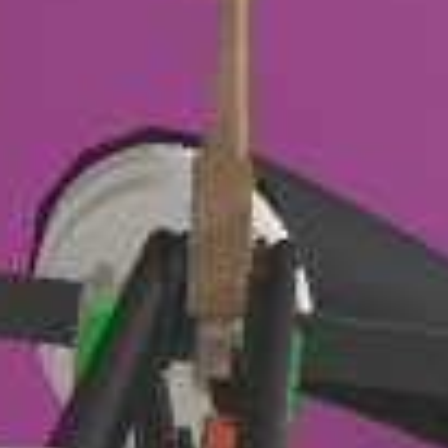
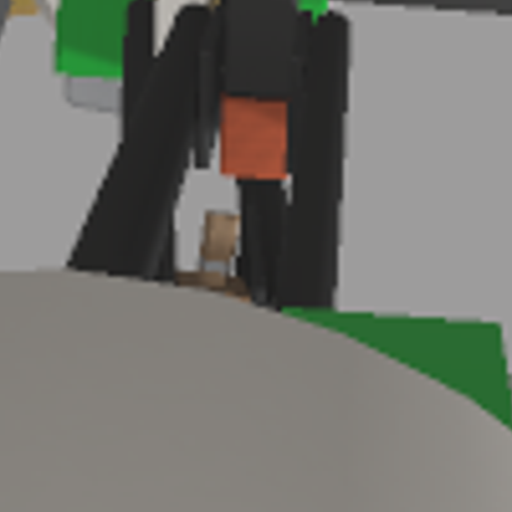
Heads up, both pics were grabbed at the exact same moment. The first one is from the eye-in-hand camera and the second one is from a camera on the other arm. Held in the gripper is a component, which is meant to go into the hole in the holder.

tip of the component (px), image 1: (215, 377)
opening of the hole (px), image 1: (236, 423)
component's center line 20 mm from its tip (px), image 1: (221, 230)
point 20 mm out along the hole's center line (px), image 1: (258, 275)
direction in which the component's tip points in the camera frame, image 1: [-0.04, 1.00, -0.08]
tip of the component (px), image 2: (223, 214)
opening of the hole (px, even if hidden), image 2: (255, 168)
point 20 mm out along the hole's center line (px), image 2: (247, 325)
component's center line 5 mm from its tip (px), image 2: (217, 255)
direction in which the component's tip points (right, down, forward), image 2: [0.15, -0.99, -0.04]
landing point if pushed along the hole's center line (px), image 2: (225, 170)
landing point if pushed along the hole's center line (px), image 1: (209, 417)
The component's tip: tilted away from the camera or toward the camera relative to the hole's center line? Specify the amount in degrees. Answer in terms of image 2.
Hard to tell from this view: probably between 0 degrees and 34 degrees away. I'd look again from closer, or from another side.
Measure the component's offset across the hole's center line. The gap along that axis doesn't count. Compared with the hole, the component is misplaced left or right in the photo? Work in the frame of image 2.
Left
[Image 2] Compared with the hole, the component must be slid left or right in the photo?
Right
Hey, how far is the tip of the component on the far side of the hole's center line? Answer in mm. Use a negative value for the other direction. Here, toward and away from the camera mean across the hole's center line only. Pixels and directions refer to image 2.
-1.5
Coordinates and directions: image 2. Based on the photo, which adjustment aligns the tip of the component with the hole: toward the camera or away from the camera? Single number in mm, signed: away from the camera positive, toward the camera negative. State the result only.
1.5
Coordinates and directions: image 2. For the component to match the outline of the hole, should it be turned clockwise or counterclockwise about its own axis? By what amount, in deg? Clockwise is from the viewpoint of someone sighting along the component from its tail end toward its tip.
Unclear from this view: probably between 20 degrees clockwise and 48 degrees counterclockwise. A closer look or another angle would help.
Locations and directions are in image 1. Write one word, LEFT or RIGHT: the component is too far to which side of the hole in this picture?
LEFT
